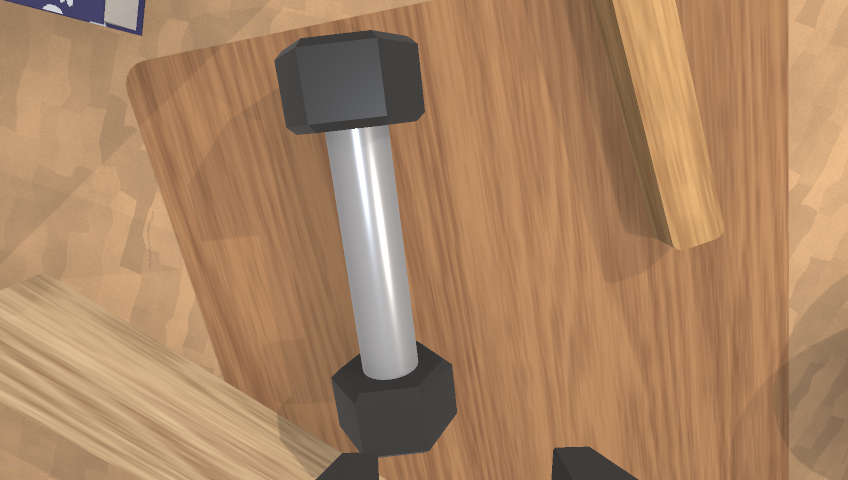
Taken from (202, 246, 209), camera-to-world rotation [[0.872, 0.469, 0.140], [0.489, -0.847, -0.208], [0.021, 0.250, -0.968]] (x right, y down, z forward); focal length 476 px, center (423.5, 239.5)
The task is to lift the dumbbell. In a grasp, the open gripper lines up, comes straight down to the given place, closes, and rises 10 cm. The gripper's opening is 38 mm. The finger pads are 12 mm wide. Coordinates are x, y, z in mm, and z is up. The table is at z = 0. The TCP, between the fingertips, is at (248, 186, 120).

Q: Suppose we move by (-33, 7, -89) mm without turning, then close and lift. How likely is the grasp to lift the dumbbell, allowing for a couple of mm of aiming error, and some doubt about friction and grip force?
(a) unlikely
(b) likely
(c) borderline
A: a

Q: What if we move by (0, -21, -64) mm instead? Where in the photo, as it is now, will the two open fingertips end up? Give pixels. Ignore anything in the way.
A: (363, 388) and (469, 385)

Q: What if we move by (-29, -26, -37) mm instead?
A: (259, 407) and (387, 403)
